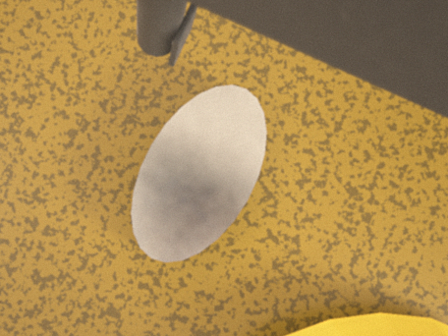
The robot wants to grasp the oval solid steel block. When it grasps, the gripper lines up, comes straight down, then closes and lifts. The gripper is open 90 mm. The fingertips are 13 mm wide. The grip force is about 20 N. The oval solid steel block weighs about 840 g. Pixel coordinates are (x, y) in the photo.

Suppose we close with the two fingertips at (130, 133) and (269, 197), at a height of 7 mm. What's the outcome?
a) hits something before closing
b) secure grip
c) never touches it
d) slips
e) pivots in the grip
b
